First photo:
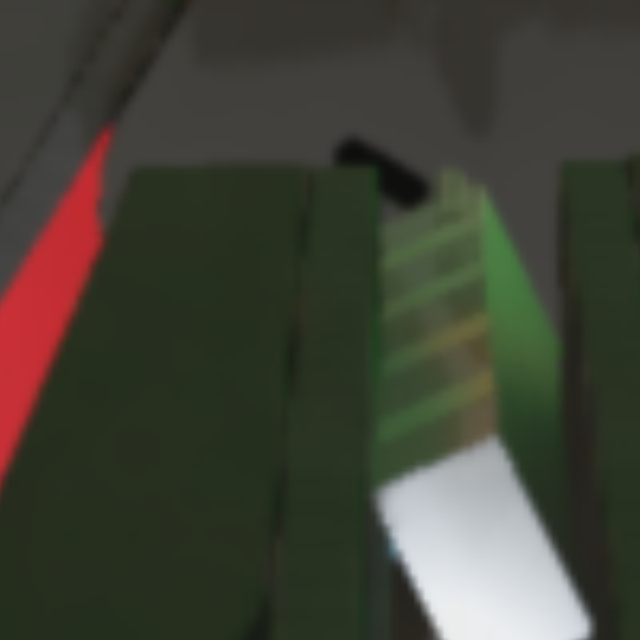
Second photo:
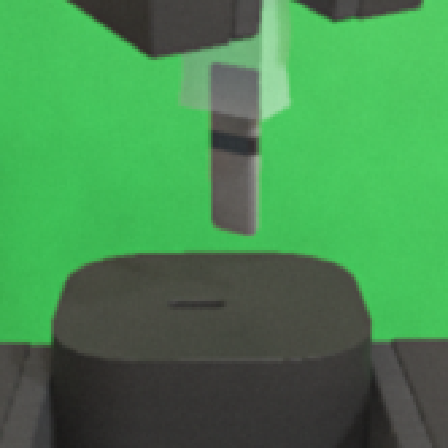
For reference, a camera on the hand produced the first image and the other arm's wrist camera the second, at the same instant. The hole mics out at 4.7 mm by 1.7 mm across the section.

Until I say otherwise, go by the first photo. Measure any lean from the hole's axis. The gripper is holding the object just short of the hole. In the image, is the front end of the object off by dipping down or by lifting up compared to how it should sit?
up
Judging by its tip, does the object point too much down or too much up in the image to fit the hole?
up
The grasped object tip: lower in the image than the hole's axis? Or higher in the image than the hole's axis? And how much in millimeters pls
Lower, 1 mm
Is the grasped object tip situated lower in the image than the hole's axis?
Yes
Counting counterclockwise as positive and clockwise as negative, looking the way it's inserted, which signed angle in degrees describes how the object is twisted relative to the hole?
-33°
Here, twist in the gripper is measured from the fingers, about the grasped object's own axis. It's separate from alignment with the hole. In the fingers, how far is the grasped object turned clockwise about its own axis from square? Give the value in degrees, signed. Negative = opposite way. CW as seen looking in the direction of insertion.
-24
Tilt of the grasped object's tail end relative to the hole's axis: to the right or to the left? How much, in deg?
Left, 4°
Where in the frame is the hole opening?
(381, 173)
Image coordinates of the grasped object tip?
(465, 210)
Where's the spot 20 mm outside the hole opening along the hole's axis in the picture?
(408, 262)
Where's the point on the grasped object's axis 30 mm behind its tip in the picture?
(478, 471)
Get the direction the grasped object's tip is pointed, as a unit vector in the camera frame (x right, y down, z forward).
[0.01, -0.14, 0.99]
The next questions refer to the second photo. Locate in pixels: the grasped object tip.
(234, 229)
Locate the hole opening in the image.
(196, 303)
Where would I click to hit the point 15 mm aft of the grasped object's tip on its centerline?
(234, 53)
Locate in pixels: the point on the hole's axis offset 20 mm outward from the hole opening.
(194, 63)
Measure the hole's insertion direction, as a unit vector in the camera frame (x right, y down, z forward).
[0.00, 0.96, 0.27]
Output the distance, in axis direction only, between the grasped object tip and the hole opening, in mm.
6 mm
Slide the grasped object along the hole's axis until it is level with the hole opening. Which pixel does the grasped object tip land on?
(234, 298)
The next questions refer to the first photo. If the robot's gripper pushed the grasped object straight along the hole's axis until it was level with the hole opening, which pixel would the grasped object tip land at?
(454, 186)
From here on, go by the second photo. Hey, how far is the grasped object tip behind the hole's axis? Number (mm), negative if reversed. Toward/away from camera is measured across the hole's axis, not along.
1
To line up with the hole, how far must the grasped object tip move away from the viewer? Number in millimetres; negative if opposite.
-1
